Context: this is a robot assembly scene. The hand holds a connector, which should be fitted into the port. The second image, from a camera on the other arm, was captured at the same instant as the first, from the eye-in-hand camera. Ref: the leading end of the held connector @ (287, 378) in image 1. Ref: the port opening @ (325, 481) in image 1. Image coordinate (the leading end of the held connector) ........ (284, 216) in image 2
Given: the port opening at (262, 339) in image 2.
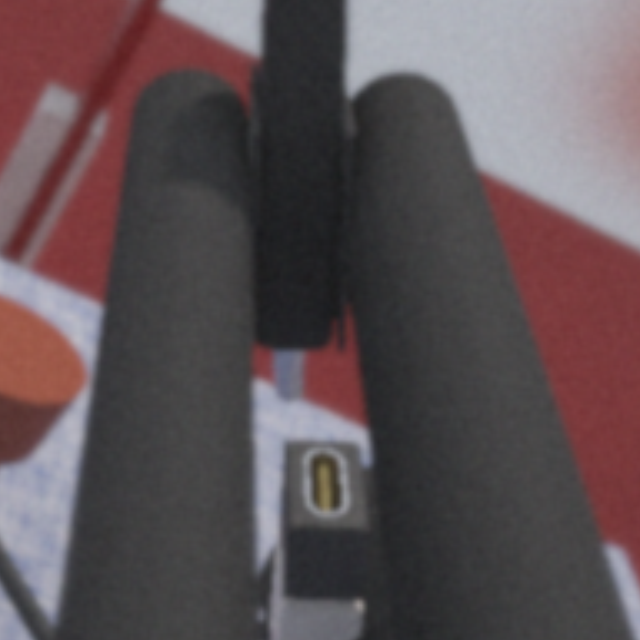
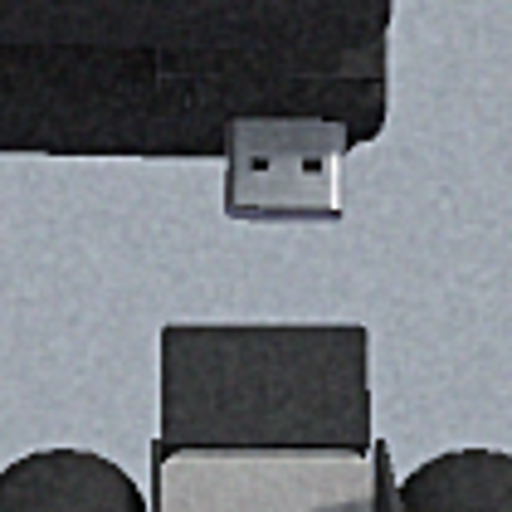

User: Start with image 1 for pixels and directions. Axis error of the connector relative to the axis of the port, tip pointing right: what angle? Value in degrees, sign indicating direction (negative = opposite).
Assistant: 2

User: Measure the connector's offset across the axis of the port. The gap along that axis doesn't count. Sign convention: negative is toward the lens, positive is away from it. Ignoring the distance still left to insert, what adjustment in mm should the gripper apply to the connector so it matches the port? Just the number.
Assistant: -1.5

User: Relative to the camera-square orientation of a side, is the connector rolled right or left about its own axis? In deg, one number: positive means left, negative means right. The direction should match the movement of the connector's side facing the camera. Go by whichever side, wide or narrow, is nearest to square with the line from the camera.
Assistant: -3

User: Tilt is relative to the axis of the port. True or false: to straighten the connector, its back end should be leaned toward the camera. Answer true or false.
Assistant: true

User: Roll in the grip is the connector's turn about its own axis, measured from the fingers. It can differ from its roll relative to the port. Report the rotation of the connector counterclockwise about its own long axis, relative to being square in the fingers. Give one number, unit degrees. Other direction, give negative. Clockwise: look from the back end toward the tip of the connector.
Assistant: 0
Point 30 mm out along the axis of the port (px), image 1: (350, 201)
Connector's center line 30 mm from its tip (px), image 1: (300, 82)
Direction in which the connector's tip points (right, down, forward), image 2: [-0.03, 0.95, -0.32]
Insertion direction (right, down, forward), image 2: [0.00, 0.96, -0.29]
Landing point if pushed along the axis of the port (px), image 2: (286, 356)
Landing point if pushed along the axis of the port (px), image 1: (281, 467)

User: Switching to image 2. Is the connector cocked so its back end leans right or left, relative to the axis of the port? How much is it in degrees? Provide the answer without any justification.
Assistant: Right, 2°

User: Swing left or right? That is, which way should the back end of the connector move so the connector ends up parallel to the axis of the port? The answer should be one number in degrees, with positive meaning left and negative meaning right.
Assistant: 2

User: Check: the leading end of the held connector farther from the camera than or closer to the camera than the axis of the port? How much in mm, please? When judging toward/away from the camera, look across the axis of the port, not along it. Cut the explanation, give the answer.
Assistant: Farther, 4.3 mm

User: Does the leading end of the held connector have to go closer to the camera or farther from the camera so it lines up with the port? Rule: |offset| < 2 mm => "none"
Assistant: Closer
